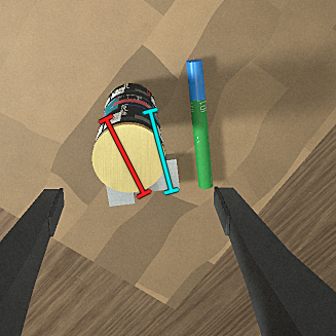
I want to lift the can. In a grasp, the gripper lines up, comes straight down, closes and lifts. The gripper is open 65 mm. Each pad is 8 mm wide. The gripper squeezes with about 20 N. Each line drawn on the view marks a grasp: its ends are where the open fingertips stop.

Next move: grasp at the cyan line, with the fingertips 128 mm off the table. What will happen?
It slips out as the fingers close.
